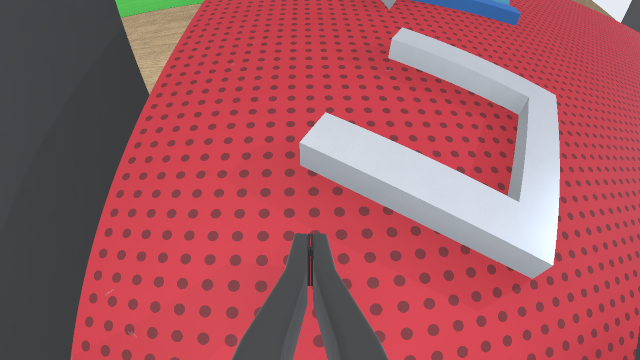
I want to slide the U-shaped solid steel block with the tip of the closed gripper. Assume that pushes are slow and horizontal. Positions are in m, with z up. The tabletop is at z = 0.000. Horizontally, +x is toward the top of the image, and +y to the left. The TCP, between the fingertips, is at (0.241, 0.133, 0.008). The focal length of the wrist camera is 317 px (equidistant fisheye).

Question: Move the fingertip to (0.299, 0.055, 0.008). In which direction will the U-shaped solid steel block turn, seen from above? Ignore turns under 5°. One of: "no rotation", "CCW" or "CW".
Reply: no rotation
